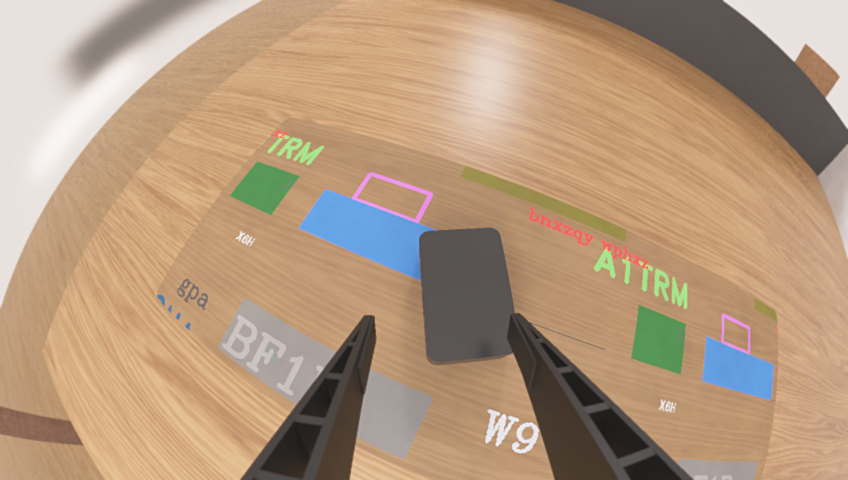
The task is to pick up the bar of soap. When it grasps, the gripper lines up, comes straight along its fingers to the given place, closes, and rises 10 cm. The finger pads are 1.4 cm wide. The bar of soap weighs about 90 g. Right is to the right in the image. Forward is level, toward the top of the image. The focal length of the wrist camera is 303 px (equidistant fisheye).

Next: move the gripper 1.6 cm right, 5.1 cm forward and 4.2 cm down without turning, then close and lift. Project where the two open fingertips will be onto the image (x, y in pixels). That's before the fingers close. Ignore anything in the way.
[413, 265] and [507, 264]

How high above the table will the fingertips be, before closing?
1.5 cm

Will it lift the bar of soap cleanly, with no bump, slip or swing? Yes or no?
Yes

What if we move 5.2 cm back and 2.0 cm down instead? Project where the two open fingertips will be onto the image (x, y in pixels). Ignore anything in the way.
[378, 431] and [503, 428]

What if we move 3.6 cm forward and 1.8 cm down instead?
[383, 271] and [494, 270]

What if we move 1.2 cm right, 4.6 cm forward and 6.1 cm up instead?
[394, 160] and [560, 166]

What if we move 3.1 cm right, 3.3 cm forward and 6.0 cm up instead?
[449, 190] and [610, 197]

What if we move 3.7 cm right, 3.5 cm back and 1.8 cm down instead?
[453, 401] and [567, 390]

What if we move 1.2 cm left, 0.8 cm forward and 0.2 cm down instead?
[352, 311] and [482, 312]

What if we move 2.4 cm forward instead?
[378, 281] and [504, 280]

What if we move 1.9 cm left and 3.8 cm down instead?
[353, 339] and [459, 340]
